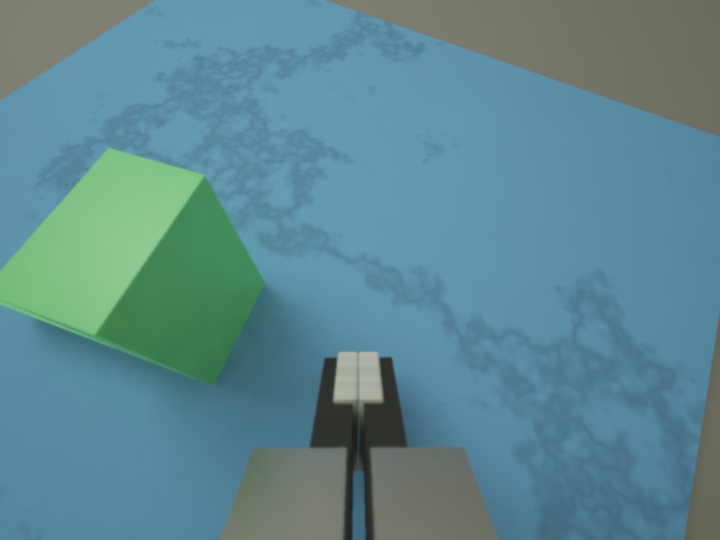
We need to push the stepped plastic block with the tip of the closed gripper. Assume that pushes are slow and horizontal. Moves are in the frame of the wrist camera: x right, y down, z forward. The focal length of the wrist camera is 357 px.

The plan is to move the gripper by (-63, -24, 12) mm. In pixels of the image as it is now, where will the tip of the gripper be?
(171, 301)

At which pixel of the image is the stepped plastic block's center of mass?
(146, 283)

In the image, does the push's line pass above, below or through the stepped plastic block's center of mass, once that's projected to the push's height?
Through it

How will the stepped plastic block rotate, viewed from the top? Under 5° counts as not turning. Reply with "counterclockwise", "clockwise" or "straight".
straight
